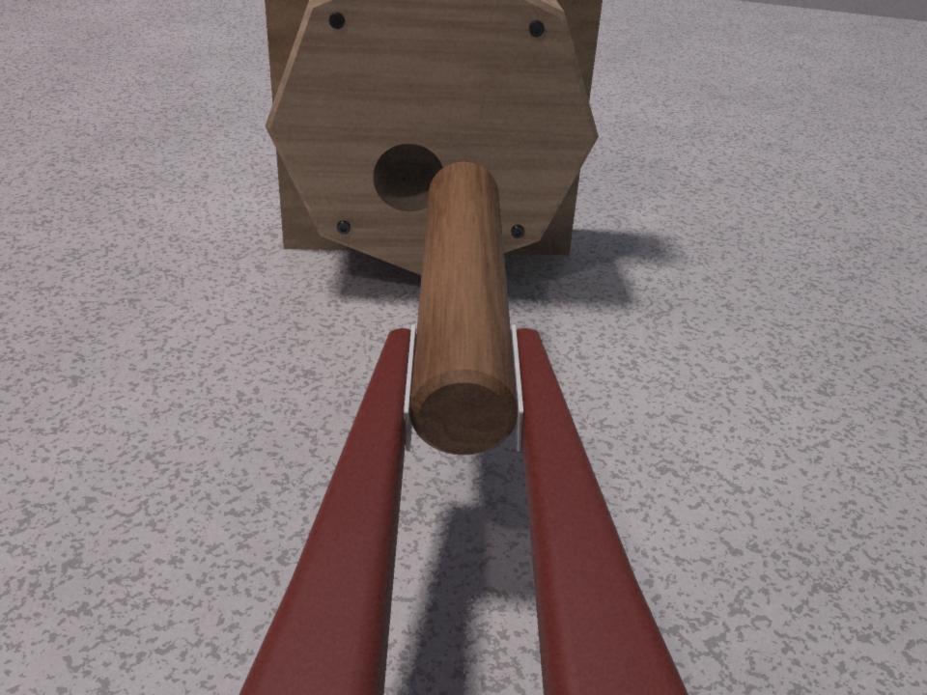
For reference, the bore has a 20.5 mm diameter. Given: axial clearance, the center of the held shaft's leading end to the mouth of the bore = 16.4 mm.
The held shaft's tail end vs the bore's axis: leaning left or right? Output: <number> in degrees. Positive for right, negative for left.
-3
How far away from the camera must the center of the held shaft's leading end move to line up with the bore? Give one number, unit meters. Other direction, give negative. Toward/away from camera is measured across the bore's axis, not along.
0.0018
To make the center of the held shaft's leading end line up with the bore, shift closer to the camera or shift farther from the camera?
farther
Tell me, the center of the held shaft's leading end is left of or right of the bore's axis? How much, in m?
right, 0.0148 m
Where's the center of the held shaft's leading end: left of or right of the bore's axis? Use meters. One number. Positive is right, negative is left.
0.0148
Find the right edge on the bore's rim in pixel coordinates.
(444, 176)
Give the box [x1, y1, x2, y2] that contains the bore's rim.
[373, 143, 444, 211]
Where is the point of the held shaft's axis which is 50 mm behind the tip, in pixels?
(463, 283)
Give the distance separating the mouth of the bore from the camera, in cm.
24.6 cm
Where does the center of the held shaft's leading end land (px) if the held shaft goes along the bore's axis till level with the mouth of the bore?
(460, 170)
